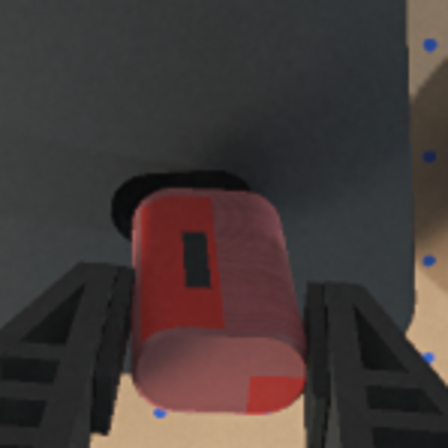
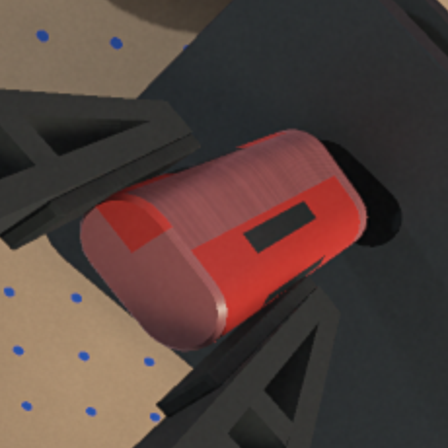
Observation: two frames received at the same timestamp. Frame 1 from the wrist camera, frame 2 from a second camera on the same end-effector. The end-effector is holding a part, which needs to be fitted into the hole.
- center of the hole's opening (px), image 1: (183,209)
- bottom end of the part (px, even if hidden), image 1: (206,224)
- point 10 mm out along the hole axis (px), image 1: (178,237)
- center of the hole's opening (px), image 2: (346,194)
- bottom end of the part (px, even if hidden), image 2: (316,188)
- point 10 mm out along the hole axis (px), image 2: (323,213)
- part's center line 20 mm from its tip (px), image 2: (251,222)
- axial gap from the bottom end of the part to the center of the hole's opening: 5.9 mm
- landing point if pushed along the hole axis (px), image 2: (329,177)
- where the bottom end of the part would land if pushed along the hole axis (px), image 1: (208,208)

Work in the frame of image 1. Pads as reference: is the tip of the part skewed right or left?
left

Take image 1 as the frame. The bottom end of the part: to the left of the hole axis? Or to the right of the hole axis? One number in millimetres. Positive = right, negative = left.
+3.8

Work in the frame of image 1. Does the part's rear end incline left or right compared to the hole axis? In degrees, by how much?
5° right

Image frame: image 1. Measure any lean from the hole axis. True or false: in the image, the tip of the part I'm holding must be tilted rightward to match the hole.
True

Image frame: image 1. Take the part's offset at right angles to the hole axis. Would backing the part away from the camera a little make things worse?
No

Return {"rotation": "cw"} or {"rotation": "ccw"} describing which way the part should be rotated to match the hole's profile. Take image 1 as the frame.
{"rotation": "ccw"}

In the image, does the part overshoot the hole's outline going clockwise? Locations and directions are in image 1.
Yes.

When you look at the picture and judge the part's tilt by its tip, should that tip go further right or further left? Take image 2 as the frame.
The tip should go further left.

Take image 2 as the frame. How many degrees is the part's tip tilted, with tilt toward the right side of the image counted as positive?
3°

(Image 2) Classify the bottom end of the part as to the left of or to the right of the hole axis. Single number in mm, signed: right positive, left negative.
-2.4

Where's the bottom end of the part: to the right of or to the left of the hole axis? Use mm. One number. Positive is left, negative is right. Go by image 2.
+2.4
